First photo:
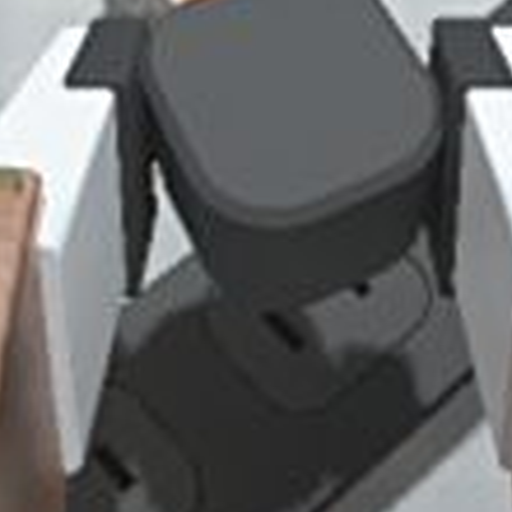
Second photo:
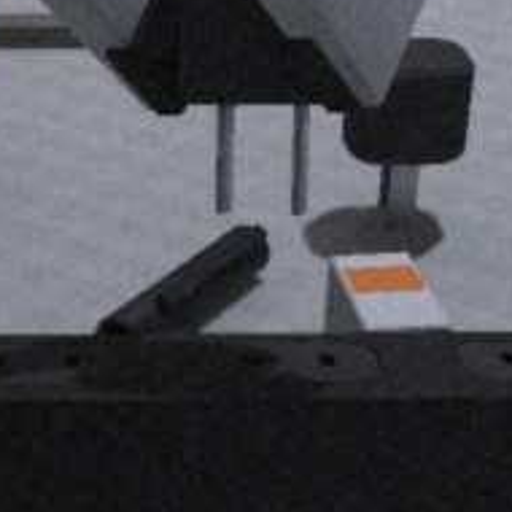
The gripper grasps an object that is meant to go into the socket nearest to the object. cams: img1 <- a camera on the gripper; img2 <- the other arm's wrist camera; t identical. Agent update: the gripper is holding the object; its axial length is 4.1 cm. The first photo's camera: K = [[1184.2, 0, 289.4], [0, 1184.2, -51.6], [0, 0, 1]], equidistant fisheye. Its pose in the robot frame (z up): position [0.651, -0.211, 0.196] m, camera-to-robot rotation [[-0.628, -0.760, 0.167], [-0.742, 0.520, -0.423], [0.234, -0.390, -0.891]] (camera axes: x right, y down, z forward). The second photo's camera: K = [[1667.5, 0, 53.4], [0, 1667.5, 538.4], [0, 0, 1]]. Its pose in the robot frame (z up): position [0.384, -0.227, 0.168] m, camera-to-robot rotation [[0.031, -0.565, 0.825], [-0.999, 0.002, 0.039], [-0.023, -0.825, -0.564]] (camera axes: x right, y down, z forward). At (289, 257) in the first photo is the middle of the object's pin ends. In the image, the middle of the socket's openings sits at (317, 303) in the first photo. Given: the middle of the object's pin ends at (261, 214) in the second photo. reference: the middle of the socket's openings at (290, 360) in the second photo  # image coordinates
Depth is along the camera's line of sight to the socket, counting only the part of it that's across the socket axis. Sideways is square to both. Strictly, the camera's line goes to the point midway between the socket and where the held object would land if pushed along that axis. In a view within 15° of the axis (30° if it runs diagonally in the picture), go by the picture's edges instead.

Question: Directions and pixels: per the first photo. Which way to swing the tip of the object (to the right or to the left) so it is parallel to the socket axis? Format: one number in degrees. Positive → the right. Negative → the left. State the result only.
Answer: -8

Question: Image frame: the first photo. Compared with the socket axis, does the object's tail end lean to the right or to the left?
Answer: Left

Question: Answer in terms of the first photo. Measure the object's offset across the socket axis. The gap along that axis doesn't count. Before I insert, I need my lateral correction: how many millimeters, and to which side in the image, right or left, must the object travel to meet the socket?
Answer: 5.7 mm, right

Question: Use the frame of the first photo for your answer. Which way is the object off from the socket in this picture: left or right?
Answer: left

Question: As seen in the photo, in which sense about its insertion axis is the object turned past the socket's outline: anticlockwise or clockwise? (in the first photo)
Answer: clockwise

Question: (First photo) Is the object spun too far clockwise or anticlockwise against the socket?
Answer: clockwise

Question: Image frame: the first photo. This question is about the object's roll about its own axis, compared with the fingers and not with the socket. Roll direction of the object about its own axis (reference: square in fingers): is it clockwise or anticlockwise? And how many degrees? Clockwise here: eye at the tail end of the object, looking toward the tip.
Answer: Anticlockwise, 26°
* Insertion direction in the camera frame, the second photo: [0.02, 0.92, 0.38]
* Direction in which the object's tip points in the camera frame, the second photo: [0.01, 0.97, 0.23]
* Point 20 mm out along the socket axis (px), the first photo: (336, 261)
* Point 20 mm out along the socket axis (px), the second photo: (294, 244)
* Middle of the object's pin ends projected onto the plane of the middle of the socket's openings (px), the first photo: (272, 308)
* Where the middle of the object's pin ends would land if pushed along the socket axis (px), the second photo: (256, 354)

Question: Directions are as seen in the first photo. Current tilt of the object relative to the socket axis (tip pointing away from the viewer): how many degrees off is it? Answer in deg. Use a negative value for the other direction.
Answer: -4

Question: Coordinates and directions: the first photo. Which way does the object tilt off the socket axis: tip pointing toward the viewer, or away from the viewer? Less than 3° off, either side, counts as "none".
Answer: Toward

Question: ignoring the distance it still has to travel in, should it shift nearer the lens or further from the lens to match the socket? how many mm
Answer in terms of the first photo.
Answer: further from the lens, 3.1 mm

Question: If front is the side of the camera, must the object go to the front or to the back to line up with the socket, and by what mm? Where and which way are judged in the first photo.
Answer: To the back, 3.1 mm.
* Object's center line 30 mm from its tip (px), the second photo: (265, 27)
